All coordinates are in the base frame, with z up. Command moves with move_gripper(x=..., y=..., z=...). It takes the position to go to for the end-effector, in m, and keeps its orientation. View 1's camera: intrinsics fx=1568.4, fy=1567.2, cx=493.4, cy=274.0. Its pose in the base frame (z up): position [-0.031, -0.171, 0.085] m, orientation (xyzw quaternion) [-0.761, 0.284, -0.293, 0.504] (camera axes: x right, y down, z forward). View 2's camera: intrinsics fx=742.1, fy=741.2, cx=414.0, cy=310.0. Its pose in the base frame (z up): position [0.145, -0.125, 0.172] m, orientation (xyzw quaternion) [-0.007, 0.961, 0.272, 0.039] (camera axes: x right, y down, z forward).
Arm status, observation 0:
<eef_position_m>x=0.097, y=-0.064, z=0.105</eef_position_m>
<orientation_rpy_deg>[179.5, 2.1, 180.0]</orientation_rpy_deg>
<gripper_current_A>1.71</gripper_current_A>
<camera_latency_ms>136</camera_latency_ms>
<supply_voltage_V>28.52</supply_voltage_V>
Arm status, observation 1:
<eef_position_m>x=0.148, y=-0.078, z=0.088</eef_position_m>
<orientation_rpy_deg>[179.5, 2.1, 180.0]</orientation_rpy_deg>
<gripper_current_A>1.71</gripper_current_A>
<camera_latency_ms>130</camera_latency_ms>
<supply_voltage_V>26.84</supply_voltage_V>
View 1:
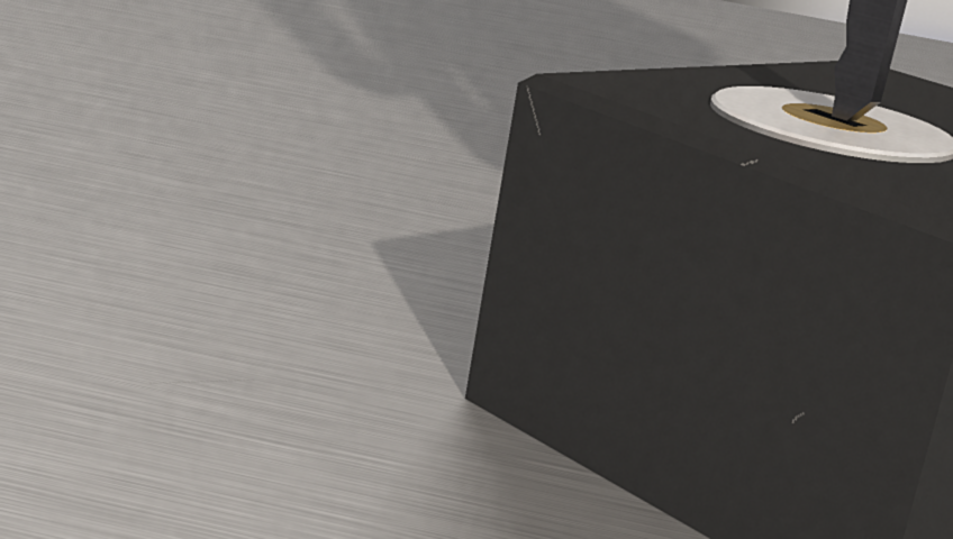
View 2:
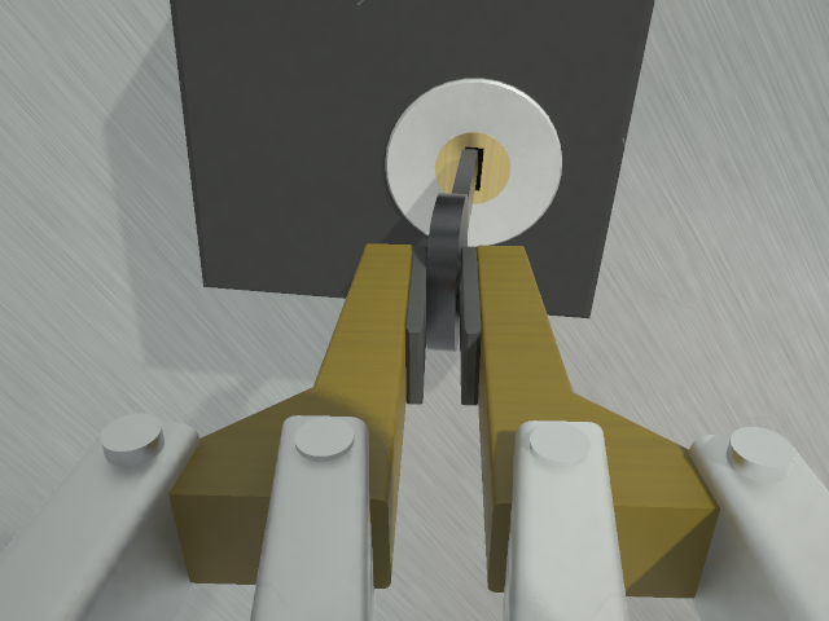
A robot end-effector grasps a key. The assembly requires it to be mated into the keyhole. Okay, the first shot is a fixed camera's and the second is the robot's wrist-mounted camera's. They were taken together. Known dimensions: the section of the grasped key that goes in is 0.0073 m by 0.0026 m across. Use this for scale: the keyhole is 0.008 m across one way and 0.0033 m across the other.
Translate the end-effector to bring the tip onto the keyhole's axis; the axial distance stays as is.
move_gripper(x=0.148, y=-0.077, z=0.088)

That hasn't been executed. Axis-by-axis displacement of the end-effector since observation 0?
x=0.051, y=-0.014, z=-0.017

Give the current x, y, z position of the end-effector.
x=0.148, y=-0.078, z=0.088
